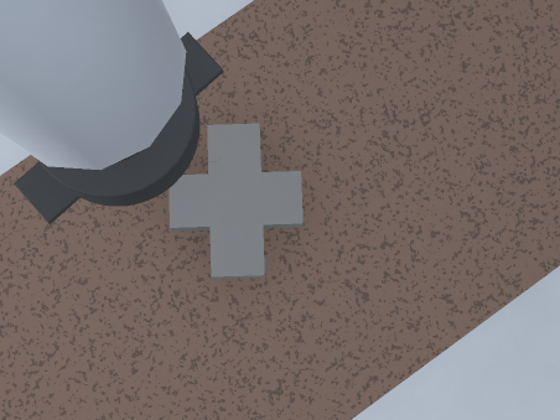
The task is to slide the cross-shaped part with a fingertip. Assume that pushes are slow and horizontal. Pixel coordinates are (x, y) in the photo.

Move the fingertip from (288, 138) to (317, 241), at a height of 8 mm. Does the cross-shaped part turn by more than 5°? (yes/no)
yes
